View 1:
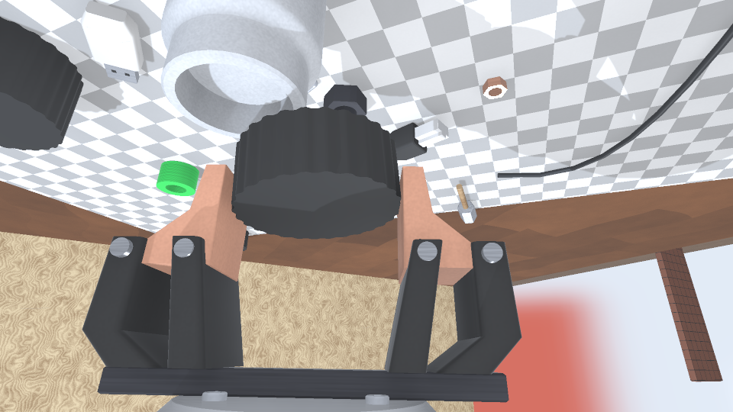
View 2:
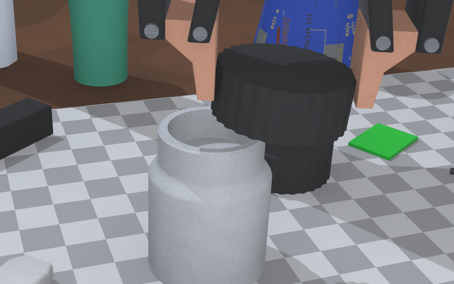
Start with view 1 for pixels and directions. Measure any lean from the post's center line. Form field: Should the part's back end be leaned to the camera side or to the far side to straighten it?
The back end should be leaned 3° to the far side.
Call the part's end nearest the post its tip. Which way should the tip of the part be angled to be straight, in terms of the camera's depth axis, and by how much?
Toward the camera, 3°
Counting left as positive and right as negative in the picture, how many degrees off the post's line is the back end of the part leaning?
-4°
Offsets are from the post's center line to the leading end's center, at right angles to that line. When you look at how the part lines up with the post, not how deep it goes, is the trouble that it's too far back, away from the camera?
Yes
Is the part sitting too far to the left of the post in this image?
No
